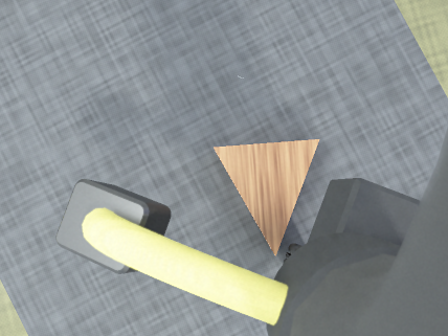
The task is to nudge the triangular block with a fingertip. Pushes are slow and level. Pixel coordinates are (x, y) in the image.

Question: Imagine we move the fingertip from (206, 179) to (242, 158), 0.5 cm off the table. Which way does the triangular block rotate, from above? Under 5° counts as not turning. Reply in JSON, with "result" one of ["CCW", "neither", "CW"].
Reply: {"result": "CW"}
